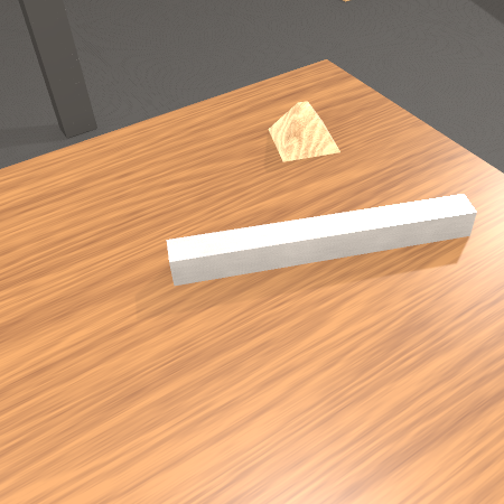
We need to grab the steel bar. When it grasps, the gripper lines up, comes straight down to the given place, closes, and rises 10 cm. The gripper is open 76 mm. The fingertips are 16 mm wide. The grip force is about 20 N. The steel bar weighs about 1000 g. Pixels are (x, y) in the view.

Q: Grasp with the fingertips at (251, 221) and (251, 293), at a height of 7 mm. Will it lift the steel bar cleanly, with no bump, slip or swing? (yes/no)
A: no
